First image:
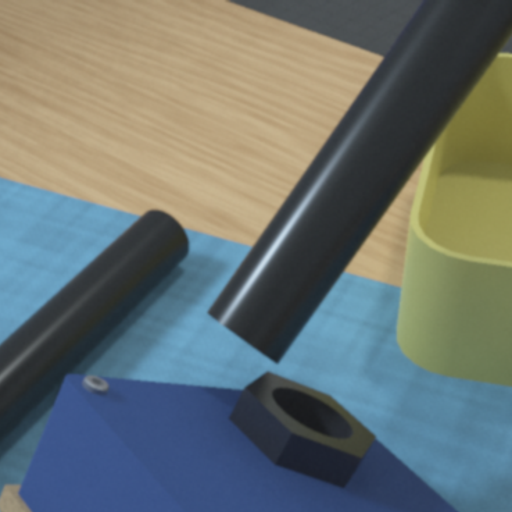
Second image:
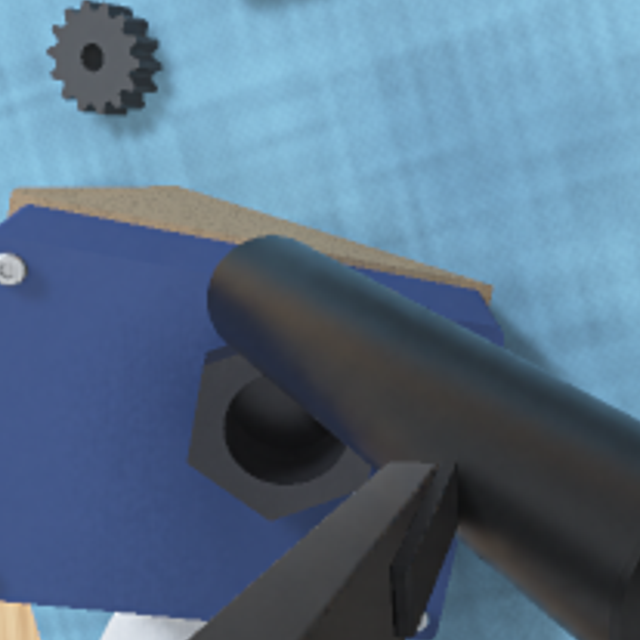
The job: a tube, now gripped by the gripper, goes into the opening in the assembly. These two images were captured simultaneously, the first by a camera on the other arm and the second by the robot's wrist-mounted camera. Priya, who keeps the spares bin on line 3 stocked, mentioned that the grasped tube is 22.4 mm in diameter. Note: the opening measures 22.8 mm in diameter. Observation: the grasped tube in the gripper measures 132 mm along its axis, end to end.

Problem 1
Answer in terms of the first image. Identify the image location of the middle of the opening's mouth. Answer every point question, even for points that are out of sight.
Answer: [312, 412]
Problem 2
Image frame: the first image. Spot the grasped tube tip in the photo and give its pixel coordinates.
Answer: [242, 338]
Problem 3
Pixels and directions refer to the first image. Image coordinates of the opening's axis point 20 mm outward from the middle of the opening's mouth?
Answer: [350, 343]
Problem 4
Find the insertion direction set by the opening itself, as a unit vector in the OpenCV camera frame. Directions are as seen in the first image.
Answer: [-0.45, 0.79, 0.42]
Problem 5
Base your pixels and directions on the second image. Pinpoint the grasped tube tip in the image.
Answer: [271, 297]
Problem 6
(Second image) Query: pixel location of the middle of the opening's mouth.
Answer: [287, 428]
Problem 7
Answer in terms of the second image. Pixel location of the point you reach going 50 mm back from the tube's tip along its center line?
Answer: [379, 370]
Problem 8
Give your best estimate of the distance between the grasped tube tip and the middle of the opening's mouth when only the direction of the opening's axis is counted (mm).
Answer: 5 mm
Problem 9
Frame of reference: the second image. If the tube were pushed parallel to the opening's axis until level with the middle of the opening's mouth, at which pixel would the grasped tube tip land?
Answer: [272, 291]
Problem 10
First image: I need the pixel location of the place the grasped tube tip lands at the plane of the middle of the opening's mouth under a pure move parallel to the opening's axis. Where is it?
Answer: [234, 355]
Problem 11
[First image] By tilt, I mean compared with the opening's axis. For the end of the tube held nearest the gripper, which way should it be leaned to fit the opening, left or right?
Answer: left
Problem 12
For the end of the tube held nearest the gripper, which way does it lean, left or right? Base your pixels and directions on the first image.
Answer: right
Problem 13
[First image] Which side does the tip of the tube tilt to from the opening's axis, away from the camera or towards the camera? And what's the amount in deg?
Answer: towards, 17°
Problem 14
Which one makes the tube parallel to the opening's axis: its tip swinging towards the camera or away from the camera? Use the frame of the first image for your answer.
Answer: away
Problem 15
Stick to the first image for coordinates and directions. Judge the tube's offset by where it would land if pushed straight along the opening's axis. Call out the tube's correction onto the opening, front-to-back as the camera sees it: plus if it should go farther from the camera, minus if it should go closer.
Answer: -10 mm
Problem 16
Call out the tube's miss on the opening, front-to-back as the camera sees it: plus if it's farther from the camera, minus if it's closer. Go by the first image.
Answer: +10 mm
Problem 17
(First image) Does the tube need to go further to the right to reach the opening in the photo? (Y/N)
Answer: Y
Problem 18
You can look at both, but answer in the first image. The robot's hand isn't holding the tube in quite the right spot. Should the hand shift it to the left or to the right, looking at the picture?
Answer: It should shift it to the right.
